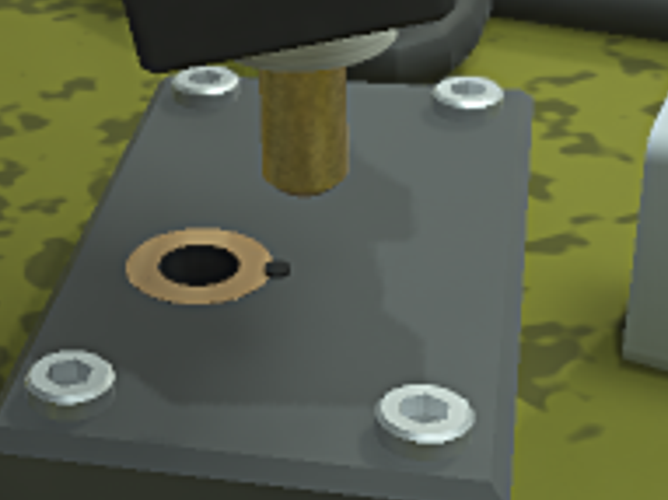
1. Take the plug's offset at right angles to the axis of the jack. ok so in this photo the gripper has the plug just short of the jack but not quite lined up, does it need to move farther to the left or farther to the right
farther to the left

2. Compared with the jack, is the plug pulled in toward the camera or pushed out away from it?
Pulled in

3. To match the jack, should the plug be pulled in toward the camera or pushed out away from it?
Pushed out

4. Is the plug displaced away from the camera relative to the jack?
No
